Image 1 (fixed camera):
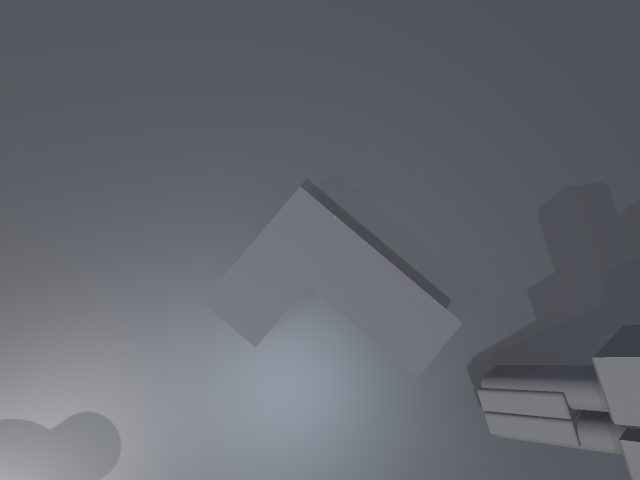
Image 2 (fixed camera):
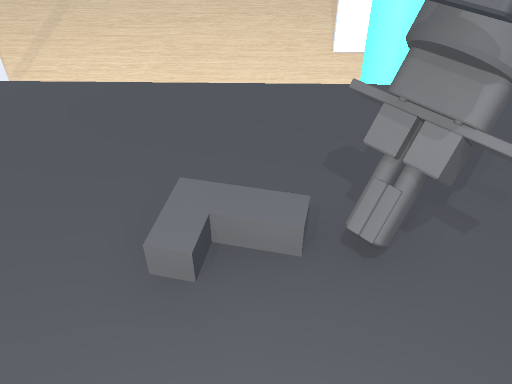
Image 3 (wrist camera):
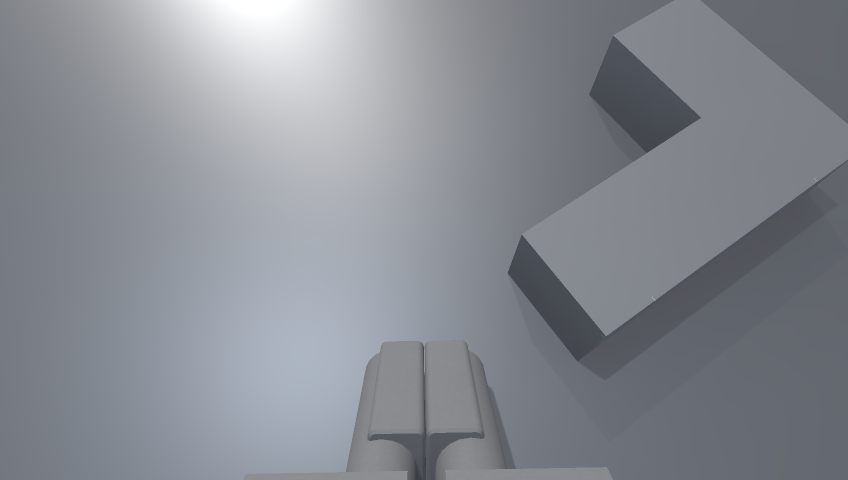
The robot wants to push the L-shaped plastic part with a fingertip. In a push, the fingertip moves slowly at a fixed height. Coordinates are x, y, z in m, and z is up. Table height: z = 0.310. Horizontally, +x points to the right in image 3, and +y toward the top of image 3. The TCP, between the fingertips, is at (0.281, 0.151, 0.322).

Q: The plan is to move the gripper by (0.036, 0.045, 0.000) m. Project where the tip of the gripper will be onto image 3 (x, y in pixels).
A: (563, 209)

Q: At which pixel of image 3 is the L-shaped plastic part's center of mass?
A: (679, 172)

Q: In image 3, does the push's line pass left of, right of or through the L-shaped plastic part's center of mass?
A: Left of it

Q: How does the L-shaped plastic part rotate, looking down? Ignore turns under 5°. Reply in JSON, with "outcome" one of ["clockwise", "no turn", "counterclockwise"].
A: {"outcome": "clockwise"}
